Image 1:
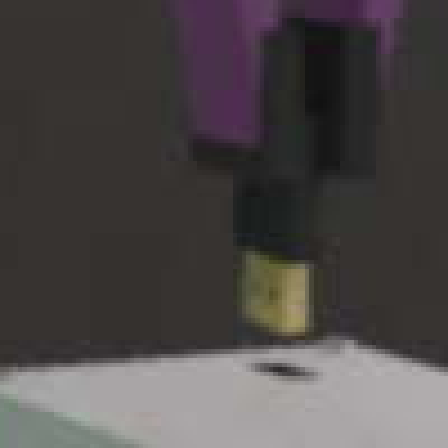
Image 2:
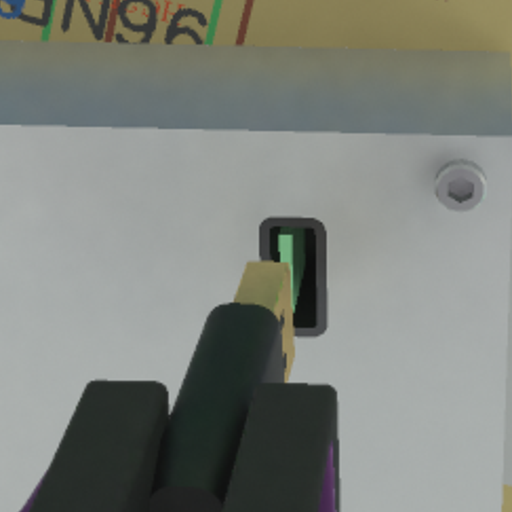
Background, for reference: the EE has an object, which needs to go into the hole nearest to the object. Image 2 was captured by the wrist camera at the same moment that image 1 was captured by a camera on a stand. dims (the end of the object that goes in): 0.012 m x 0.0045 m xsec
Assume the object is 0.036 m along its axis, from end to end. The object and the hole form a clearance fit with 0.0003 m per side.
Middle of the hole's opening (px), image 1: [283, 370]
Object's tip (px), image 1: [275, 324]
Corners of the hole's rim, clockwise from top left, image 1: [249, 365], [275, 363], [316, 376], [290, 378]
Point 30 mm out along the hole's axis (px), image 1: [286, 189]
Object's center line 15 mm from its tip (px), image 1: [276, 235]
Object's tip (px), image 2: [271, 308]
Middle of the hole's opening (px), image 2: [293, 277]
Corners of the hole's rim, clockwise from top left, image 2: [269, 226], [315, 227], [317, 328], [272, 327]
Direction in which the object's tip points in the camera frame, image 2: [0.07, -0.44, 0.90]
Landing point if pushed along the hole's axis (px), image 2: [281, 272]
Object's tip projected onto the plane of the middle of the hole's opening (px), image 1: [274, 370]
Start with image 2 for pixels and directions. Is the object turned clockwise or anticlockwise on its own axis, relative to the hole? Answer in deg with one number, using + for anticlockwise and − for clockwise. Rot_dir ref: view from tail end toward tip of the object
1
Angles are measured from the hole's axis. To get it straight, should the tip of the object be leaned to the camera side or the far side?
Lean it 5° to the far side.
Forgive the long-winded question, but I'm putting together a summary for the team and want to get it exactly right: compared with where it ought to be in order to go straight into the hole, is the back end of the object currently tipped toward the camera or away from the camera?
Away
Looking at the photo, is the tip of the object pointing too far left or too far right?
It's pointing too far right.
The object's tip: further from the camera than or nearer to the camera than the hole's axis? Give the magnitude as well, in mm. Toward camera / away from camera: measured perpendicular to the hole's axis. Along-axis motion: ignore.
0.3 mm nearer
